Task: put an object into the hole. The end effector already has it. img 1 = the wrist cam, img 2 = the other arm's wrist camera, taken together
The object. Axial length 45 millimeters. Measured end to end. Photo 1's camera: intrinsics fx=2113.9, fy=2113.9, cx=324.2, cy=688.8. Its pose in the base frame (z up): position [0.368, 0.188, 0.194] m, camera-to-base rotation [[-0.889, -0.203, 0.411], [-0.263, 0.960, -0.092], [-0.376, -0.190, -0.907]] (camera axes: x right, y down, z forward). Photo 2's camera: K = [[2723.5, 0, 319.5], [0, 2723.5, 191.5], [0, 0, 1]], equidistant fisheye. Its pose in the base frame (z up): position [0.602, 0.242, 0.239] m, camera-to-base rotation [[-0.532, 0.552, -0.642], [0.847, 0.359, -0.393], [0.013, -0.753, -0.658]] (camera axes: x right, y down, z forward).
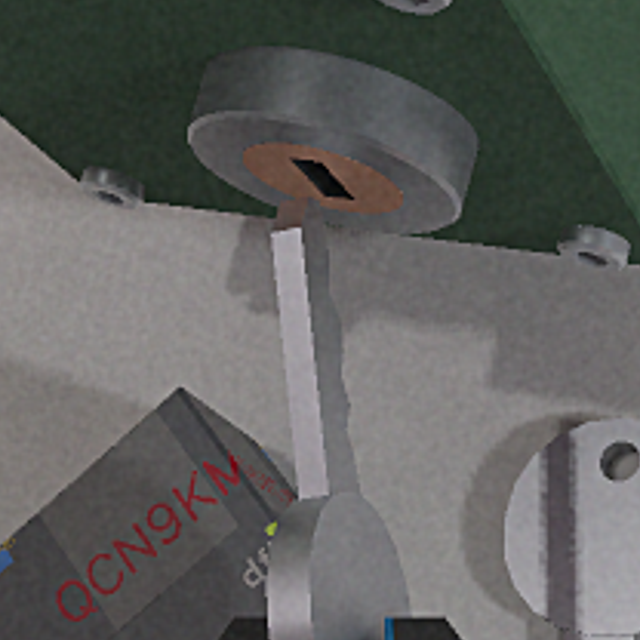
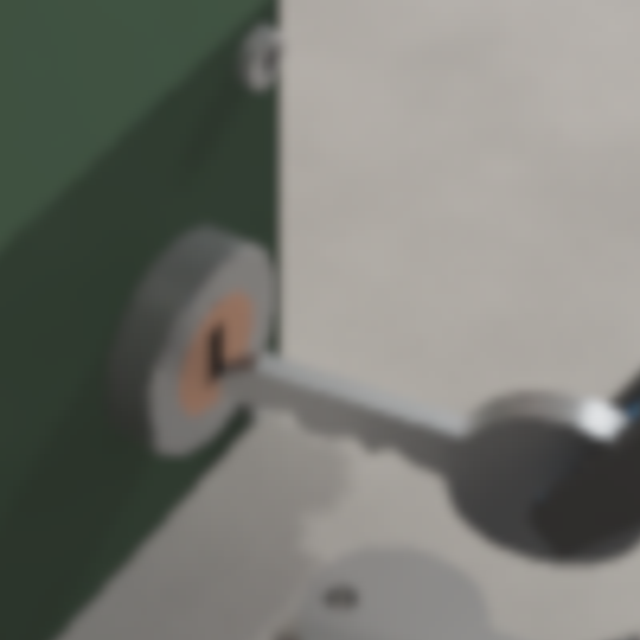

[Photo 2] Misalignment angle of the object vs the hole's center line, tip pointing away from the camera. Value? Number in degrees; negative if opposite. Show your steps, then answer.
If it were straight, the object would be seen about 67° from end-on
It's seen about 87° from end-on
Its tail end leans 87 - 67 = 20° further from the camera, so its tip points nearer to the camera
Answer: -20
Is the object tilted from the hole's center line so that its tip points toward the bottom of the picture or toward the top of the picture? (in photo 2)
down
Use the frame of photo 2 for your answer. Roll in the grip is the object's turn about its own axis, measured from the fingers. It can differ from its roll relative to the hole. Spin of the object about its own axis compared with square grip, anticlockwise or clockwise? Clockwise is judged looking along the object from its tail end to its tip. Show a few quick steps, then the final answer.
Across its tip, its midline runs from (219, 383) to (226, 365)
Square in the fingers, that would run from (221, 379) to (225, 369)
So it's rolled about 23° anticlockwise
Answer: anticlockwise
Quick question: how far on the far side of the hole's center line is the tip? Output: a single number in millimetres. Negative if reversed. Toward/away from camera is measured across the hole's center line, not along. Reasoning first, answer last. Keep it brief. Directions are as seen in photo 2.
Photo 2: tip at (223, 374), hole at (216, 353)
Photo 1: tip at (300, 201), hole at (322, 178)
Let g be the gap along the axis, d the offset away from photo 2's camera, and s the offset downward in photo 2
s ≈ 1.6 mm
In photo 2 it looks 1.5 mm out along the axis: 0.92 g + 0.4 d = 1.5
In photo 1 it looks -1.2 mm across the axis (right is positive): 0.93 d - 0.38 s = -1.2
Solving: g = 1.9 mm, d = -0.6 mm
Answer: -0.6
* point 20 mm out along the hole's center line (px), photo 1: (255, 420)
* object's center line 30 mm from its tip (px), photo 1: (339, 578)
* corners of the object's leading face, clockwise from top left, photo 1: (280, 202), (309, 195), (319, 201), (291, 207)
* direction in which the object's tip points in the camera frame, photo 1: [-0.10, -0.99, 0.04]
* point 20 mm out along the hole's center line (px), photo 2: (390, 433)
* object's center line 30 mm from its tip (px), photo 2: (514, 468)
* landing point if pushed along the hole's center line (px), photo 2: (207, 366)
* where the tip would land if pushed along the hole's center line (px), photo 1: (306, 179)
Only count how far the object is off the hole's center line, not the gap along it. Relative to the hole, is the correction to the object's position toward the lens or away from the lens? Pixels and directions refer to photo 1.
Toward the lens
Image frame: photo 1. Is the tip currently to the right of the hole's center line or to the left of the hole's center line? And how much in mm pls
left, 1.2 mm
